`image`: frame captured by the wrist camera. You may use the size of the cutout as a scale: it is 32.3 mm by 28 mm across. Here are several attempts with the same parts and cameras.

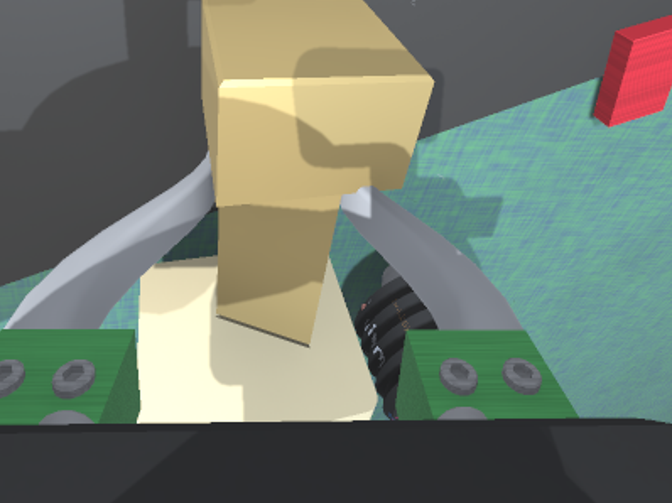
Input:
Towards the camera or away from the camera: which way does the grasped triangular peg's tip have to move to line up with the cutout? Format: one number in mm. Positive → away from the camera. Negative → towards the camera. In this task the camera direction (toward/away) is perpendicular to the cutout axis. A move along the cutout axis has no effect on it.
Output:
-0.1

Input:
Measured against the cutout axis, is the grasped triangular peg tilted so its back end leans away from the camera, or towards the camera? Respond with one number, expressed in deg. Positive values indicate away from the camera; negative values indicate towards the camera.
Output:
0

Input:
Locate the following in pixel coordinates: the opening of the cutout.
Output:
(271, 307)

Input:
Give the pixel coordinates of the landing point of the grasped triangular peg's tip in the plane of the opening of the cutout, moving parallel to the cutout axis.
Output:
(271, 307)

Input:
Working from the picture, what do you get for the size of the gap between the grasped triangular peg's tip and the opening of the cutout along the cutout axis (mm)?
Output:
0.2 mm

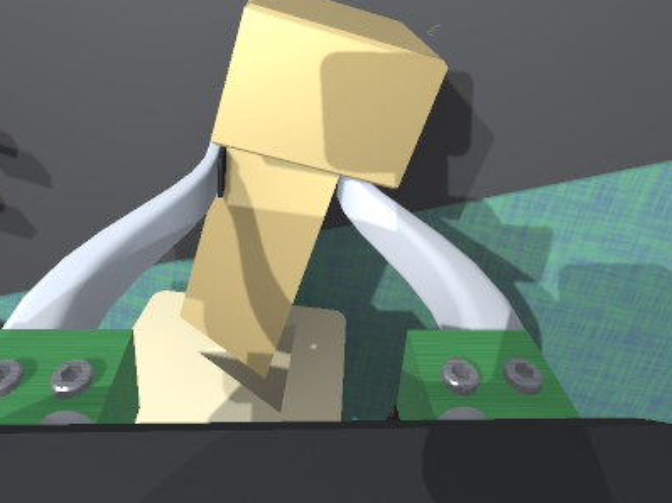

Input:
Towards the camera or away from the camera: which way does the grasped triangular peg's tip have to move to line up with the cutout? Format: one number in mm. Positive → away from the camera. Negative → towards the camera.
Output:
-6.4

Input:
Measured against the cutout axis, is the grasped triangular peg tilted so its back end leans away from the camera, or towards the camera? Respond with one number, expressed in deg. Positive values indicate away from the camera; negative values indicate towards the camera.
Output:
-3

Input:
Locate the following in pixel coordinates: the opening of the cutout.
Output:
(258, 359)

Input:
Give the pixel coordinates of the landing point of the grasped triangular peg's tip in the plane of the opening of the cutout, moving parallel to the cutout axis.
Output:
(237, 343)

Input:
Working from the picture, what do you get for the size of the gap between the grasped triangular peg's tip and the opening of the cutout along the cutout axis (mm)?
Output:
5.1 mm

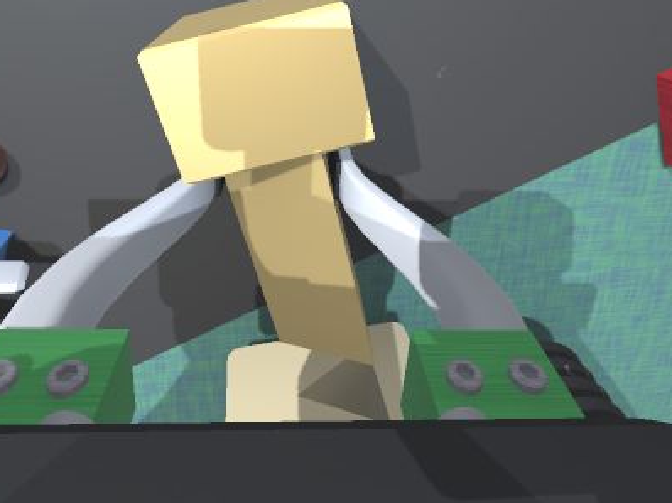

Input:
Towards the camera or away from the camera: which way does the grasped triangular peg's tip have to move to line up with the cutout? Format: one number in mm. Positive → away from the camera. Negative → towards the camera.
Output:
5.4

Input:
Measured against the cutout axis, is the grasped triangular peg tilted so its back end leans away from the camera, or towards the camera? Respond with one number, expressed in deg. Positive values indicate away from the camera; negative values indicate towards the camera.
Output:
-1

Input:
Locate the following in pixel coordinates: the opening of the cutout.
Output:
(351, 385)

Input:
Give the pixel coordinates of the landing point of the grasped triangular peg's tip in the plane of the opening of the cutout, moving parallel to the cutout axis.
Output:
(342, 400)

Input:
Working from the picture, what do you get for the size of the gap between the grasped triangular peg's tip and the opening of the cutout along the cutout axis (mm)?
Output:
28.7 mm

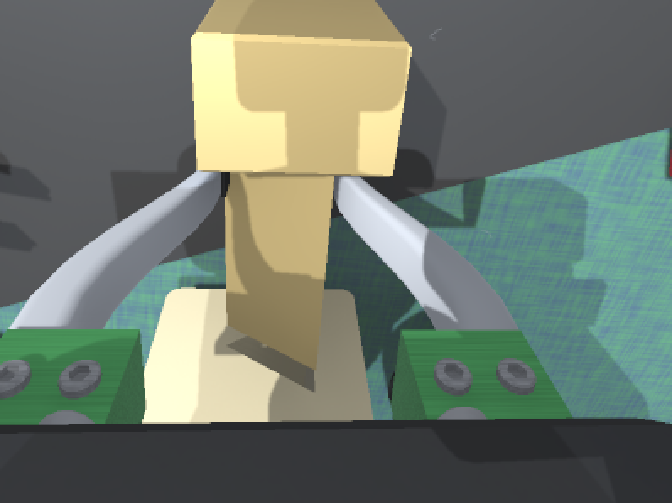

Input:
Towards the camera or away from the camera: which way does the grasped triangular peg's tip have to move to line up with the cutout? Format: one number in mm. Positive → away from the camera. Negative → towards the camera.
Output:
0.0

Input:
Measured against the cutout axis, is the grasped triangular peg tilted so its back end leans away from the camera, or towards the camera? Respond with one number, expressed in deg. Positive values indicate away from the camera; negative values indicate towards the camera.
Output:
0

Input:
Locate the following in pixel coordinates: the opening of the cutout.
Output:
(283, 345)

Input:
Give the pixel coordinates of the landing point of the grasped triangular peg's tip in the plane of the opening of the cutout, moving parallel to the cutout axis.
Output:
(284, 345)

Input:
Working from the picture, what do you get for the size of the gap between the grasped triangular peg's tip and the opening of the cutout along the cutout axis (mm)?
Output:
7.9 mm

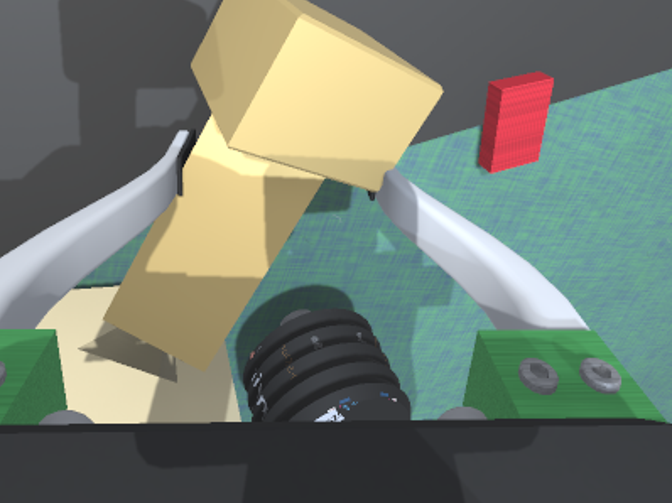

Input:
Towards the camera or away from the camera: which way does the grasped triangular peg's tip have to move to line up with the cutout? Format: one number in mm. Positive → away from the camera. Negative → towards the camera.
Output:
7.2

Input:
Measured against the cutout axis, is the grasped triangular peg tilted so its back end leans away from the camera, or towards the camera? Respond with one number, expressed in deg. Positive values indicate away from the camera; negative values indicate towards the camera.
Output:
3

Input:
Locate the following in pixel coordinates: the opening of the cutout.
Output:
(142, 341)

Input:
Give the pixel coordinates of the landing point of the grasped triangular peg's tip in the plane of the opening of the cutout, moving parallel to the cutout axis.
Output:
(158, 361)

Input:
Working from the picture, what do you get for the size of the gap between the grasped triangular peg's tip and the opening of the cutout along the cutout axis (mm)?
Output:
14.2 mm

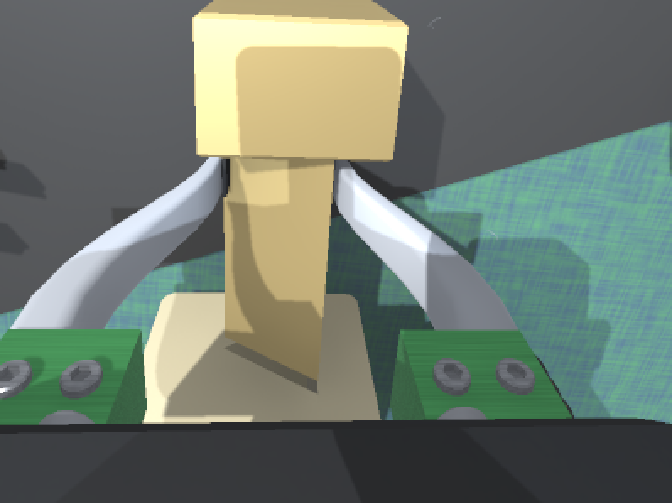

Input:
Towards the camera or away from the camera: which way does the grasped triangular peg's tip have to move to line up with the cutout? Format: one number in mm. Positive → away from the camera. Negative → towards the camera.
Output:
0.0

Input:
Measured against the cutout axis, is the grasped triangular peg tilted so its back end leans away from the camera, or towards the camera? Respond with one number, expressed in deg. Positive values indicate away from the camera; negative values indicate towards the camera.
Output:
0

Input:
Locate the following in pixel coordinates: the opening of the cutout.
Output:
(284, 347)

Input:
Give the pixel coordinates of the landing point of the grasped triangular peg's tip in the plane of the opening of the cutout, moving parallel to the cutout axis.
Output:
(284, 347)

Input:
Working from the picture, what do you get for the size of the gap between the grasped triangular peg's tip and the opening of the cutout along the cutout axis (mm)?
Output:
3.1 mm

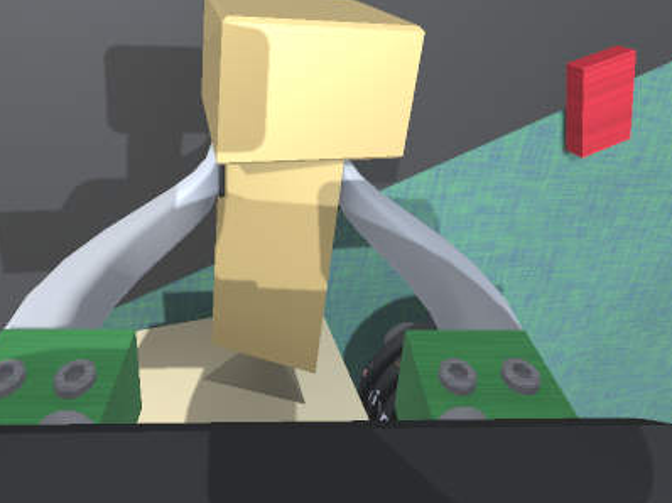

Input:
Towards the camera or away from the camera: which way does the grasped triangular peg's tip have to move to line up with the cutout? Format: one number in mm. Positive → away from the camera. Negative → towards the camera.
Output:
0.6

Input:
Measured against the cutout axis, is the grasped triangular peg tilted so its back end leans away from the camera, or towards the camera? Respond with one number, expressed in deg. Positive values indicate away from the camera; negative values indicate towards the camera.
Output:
0

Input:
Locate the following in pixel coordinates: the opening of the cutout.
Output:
(262, 365)

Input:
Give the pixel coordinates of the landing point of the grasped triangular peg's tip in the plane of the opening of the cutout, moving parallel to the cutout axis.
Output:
(270, 367)

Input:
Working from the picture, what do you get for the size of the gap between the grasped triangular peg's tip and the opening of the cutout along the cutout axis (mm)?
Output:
11.8 mm

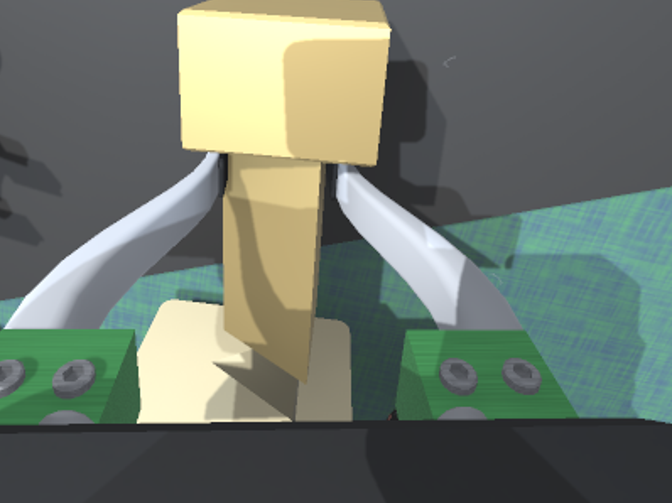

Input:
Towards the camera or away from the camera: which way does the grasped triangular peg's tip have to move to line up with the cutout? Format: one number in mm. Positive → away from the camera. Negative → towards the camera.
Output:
-0.6

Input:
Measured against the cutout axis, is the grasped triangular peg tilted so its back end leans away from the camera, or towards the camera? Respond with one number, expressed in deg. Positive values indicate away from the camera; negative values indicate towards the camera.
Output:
1

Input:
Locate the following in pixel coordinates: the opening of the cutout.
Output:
(270, 369)

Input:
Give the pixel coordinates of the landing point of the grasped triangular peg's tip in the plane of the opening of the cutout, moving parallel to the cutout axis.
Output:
(278, 369)

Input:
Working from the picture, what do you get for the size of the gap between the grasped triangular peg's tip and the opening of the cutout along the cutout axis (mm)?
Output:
11.8 mm
